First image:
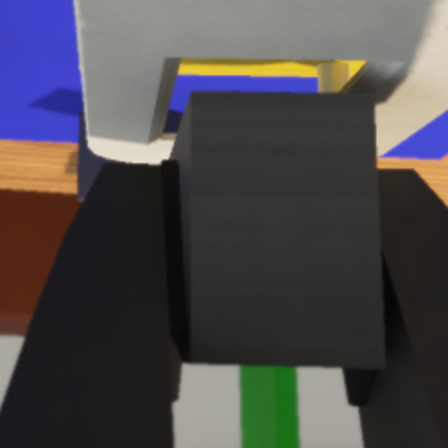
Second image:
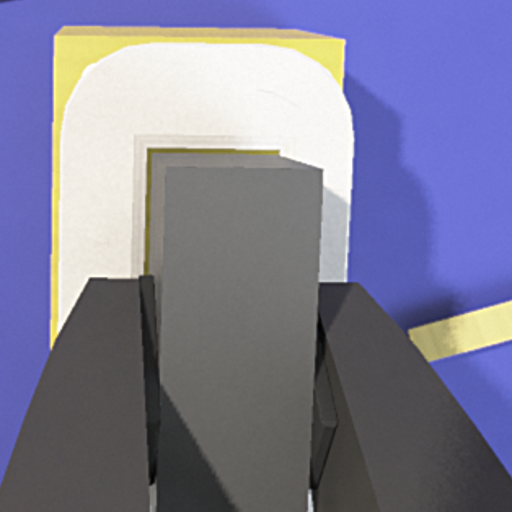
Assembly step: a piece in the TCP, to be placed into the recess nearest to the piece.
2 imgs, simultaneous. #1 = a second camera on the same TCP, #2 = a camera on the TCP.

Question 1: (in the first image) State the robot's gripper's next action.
It's lined up and straight, so slide it straight in.
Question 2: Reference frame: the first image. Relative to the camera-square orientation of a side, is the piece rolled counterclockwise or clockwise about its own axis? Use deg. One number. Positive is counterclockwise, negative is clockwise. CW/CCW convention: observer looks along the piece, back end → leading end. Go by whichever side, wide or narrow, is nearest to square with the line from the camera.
-8
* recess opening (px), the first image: (251, 114)
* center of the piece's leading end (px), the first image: (252, 135)
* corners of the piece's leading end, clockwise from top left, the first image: (190, 89), (374, 93), (296, 168), (166, 165)
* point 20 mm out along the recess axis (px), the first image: (253, 278)
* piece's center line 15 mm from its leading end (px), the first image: (254, 258)
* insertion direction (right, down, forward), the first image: [0.02, -0.97, 0.23]
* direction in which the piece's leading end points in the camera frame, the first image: [0.02, -0.97, 0.23]
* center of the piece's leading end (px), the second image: (210, 310)
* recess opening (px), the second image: (209, 307)
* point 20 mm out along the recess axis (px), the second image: (227, 340)
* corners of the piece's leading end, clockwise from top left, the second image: (152, 152), (279, 155), (266, 461), (144, 459)
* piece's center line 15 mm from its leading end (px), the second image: (223, 335)
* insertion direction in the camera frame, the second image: [0.02, -0.12, 0.99]
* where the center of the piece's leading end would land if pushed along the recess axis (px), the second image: (208, 306)
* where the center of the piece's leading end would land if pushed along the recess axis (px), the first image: (252, 114)
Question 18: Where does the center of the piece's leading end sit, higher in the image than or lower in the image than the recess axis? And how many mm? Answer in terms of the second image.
0 mm
